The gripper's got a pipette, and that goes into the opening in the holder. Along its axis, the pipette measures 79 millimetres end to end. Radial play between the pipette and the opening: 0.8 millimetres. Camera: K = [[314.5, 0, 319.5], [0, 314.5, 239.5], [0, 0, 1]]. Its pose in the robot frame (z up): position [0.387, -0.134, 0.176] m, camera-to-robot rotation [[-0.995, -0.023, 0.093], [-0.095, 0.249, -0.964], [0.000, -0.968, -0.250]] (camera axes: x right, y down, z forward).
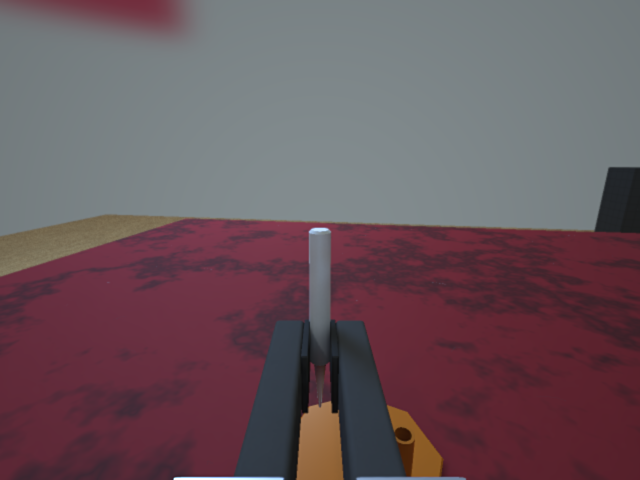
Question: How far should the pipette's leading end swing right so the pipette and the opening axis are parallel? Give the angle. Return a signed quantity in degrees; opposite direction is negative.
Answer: 0
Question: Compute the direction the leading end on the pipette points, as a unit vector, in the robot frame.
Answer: [0.00, 0.01, -1.00]
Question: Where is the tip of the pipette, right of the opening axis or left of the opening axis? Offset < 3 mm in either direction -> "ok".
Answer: left
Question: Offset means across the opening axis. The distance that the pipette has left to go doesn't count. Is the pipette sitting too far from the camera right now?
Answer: Yes
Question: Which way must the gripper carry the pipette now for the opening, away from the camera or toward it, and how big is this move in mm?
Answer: Toward the camera, 6.0 mm.
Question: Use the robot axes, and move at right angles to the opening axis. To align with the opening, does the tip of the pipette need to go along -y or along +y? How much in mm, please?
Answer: +y, 8.0 mm
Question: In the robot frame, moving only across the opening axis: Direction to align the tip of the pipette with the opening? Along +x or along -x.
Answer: -x
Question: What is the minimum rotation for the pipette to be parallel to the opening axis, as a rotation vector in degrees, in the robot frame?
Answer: [-1, 0, 0]
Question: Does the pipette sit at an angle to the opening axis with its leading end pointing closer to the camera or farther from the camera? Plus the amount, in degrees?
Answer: closer, 1 degree
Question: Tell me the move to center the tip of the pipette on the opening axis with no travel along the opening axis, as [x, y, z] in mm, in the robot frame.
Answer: [-34.7, 8.0, 0.0]
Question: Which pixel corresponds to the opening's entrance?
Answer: (403, 434)
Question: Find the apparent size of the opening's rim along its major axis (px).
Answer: 18 px
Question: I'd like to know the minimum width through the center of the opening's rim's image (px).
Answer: 13 px
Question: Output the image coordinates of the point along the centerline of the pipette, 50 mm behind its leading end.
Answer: (319, 301)
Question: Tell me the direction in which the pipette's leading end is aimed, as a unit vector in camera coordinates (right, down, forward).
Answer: [0.00, 0.97, 0.24]
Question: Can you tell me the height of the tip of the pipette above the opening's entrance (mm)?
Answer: 3.0 mm
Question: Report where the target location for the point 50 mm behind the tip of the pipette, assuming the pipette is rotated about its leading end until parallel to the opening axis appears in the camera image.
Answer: (319, 301)
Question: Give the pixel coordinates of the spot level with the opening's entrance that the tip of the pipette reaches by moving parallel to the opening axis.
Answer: (319, 412)
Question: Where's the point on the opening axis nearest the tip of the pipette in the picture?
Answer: (403, 428)
